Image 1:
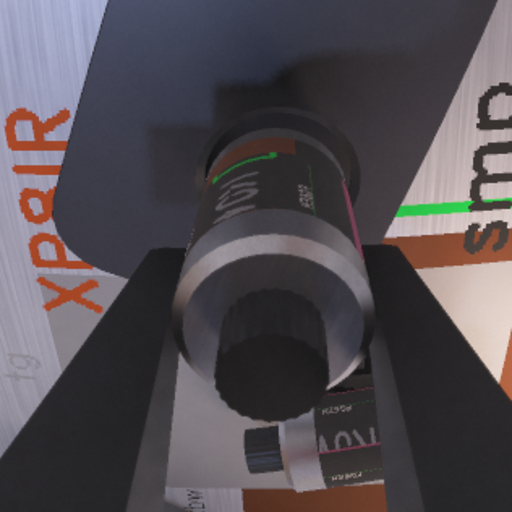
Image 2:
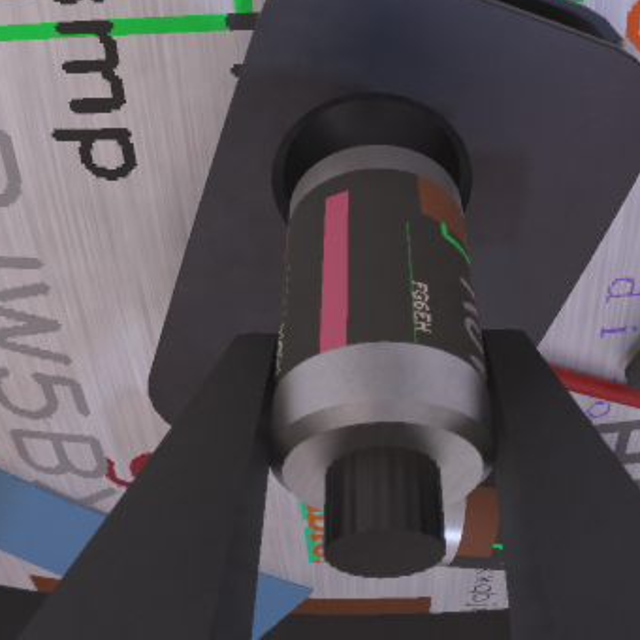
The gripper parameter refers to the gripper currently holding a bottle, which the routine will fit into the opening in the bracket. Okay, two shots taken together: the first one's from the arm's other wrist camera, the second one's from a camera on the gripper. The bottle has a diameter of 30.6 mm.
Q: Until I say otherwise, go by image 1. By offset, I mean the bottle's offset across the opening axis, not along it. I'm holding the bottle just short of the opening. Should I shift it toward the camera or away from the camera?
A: I should shift it away from the camera.
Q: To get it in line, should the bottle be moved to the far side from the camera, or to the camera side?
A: To the far side from the camera, 1.0 mm.
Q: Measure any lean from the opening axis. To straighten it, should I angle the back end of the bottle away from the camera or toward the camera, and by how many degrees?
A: Away from the camera, 8 degrees
